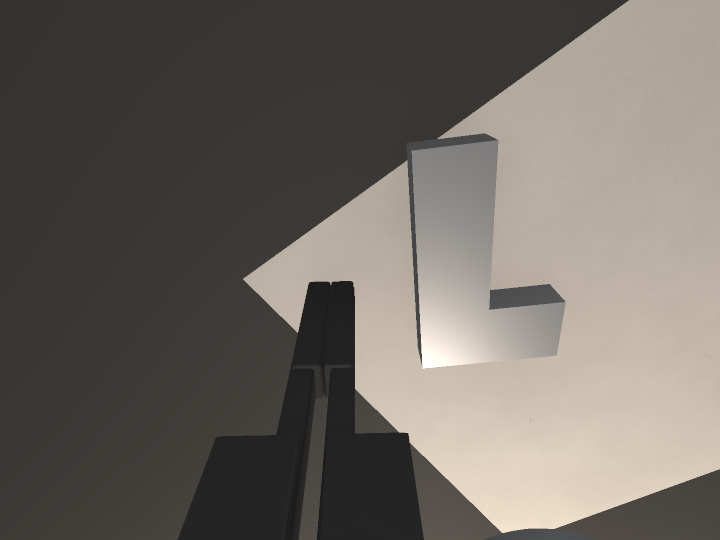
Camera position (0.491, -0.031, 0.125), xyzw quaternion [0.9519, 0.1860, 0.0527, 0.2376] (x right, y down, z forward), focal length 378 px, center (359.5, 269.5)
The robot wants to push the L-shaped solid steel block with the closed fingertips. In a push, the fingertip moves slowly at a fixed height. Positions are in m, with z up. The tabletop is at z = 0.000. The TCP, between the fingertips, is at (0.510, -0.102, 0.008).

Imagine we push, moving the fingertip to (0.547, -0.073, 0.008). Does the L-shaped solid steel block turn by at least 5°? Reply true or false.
true

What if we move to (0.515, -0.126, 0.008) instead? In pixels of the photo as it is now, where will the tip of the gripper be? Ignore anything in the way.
(321, 348)

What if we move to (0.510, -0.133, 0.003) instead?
(306, 348)

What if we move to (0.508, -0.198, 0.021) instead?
(249, 480)

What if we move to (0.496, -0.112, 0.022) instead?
(278, 327)
